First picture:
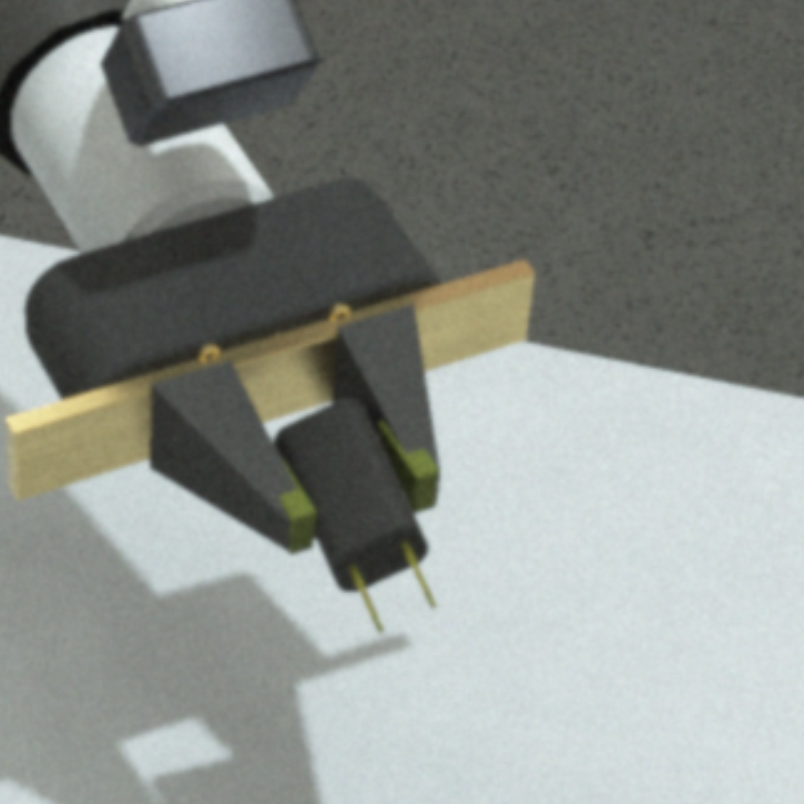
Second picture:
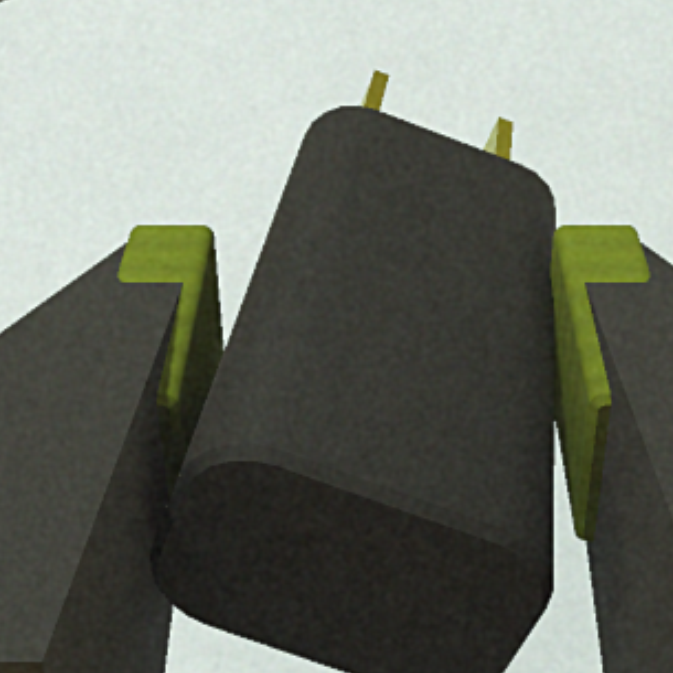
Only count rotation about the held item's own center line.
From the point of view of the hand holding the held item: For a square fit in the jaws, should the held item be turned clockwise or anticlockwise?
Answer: anticlockwise

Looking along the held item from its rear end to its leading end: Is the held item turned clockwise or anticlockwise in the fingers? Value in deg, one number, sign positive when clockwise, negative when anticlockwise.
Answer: 19.8

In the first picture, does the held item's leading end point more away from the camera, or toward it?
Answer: toward
